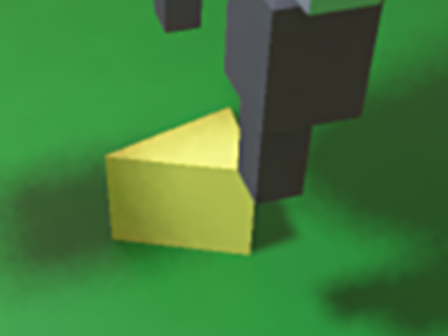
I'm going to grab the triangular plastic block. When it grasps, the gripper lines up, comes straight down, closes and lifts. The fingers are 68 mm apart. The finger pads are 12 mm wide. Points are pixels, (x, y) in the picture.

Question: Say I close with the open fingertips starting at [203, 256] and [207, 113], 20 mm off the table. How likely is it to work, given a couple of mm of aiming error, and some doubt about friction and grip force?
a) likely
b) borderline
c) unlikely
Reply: a
